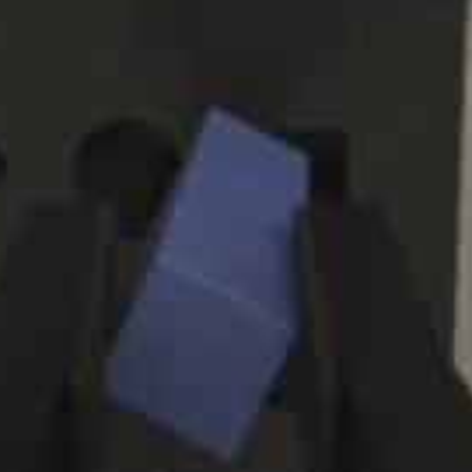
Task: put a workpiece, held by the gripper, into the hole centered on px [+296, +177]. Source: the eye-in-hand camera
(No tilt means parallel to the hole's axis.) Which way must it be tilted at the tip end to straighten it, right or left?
left

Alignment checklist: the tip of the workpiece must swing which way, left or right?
left

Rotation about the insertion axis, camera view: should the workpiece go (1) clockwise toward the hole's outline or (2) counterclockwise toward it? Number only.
2

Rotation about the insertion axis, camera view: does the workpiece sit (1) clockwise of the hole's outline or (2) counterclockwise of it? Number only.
1

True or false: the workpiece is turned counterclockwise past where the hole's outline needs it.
False

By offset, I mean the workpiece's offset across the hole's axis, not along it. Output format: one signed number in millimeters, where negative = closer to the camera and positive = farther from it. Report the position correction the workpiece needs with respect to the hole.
5.4

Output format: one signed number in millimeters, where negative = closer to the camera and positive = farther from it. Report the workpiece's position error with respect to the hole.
-5.4

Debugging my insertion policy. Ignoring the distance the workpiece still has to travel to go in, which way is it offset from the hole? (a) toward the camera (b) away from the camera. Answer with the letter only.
a

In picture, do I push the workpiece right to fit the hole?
Yes

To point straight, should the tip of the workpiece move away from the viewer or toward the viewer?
toward

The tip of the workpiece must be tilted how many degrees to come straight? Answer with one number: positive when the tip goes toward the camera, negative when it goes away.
+5°

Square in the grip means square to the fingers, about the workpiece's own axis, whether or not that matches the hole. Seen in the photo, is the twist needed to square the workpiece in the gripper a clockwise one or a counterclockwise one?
It's a counterclockwise twist.
